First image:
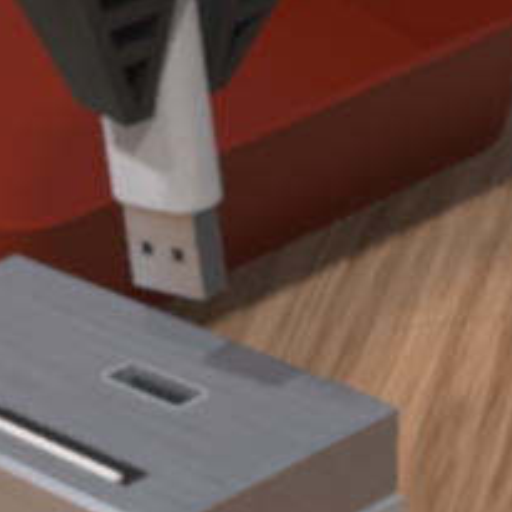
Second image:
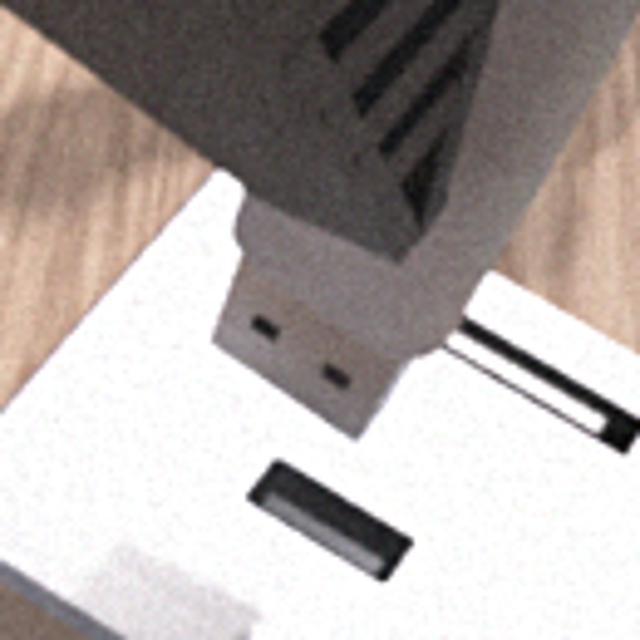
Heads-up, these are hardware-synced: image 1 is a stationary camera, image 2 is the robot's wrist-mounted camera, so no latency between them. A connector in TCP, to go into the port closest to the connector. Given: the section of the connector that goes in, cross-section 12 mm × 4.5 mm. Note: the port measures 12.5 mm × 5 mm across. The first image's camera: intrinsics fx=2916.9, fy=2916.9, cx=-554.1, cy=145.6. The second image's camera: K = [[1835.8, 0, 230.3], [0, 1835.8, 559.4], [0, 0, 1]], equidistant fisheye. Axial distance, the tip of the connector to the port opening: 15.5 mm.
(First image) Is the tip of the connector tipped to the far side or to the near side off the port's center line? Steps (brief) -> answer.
Tip at [180, 287]
20 mm back along its center line: [159, 140]
If it were straight, that would be at [177, 143]
The difference has a component of 4.9 px to the far side
At about 3.14 px/mm, that's 4.9 / 3.14 = 1.6 mm
Its back end leans asin(1.6 / 20) = 5° that way, so its tip points to the near side
Final answer: near side
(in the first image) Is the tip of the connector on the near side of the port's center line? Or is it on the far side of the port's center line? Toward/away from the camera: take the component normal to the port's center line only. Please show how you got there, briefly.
The first image: tip at [180, 287], port at [154, 384]
The second image: tip at [298, 373], port at [329, 519]
Let g be the gap along the axis, d the offset away from the first image's camera, and s the offset to the right in the first image
s ≈ 3.6 mm
In the first image it looks 12.5 mm out along the axis: 0.88 g + 0.47 d = 12.5
In the second image it looks 8.6 mm out along the axis: 0.51 g - 0.78 d - 0.36 s = 8.6
Solving: g = 15.6 mm, d = -2.5 mm
Final answer: near side
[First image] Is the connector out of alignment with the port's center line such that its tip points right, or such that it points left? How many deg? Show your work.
Tip at [180, 287]
20 mm back along its center line: [159, 140]
If it were straight, that would be at [177, 143]
The difference has a component of 17.1 px left
At about 8.18 px/mm, that's 17.1 / 8.18 = 2.1 mm
Its back end leans asin(2.1 / 20) = 6° that way, so its tip points right
Final answer: 6° right
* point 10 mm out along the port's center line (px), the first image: [152, 316]
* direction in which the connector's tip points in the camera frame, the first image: [0.20, 0.94, 0.28]
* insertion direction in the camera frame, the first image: [0.12, 0.92, 0.38]
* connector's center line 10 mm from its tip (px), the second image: [336, 291]
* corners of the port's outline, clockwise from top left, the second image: [275, 452], [421, 540], [385, 590], [238, 499]
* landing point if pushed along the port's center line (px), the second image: [273, 493]
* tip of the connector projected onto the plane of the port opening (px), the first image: [183, 394]
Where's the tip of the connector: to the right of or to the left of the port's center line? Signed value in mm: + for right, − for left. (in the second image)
-4.3
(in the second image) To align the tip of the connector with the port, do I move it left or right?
right
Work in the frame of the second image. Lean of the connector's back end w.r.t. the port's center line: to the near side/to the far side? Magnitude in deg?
2° to the near side
